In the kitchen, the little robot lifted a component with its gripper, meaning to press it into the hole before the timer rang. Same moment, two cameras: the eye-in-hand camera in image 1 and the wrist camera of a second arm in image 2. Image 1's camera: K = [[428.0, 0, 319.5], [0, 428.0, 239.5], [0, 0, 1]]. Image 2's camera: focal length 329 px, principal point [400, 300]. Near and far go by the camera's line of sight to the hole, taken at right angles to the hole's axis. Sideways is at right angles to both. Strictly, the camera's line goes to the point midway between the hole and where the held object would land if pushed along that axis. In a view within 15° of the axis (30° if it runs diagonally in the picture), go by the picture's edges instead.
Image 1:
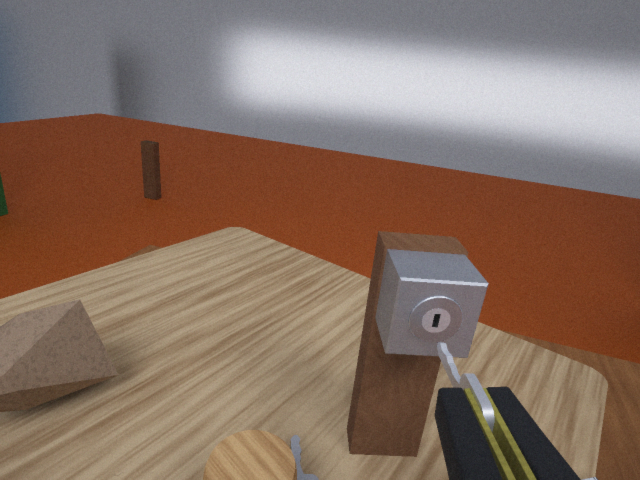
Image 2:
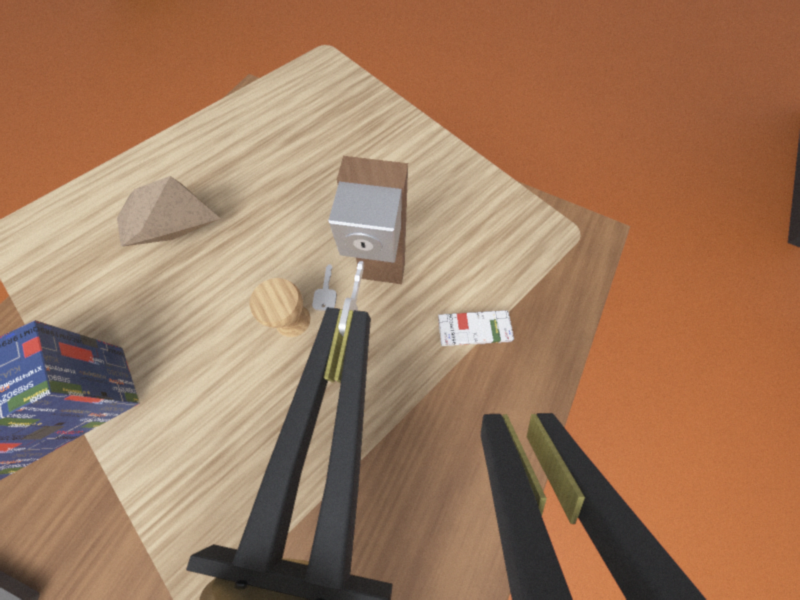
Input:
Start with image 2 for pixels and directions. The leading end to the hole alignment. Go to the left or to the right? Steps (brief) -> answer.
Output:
Leading end at [361, 262], hole at [363, 244]
Gap along the axis ≈ 9.1 mm
Pushed straight in, it lands at [364, 249]
Its miss has a component of 2.1 px to the right
Scale that way ≈ 1.61 px/mm
Offset = 2.1 / 1.61 = 1.3 mm
Answer: Left

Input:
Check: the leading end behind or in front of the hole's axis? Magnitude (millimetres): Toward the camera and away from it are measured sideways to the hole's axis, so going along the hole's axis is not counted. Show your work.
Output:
Image 2: leading end at [361, 262], hole at [363, 244]
Image 1: leading end at [440, 344], hole at [436, 320]
Let g be the gap along the axis, d the offset away from image 2's camera, and s the offset to the right in image 2
s ≈ 1.3 mm
In image 2 it looks 10.6 mm out along the axis: 0.86 g + 0.5 d = 10.6
In image 1 it looks -3.0 mm across the axis (right is positive): -0.71 d + 0.7 s = -3.0
Solving: g = 9.1 mm, d = 5.5 mm
Answer: 5.5 mm behind

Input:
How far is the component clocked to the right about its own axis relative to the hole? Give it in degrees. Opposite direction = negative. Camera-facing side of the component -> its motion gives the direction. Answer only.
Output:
-5
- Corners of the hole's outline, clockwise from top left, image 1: [434, 313], [440, 314], [437, 327], [431, 327]
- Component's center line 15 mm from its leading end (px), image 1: [451, 368]
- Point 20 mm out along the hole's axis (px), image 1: [450, 349]
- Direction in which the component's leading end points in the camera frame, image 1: [-0.03, -0.39, 0.92]
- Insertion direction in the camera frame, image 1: [-0.03, -0.39, 0.92]
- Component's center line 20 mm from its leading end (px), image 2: [355, 291]
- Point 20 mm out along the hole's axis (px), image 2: [356, 273]
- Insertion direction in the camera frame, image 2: [0.15, -0.91, 0.38]
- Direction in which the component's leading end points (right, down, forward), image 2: [0.15, -0.91, 0.38]
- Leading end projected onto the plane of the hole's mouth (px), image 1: [433, 331]
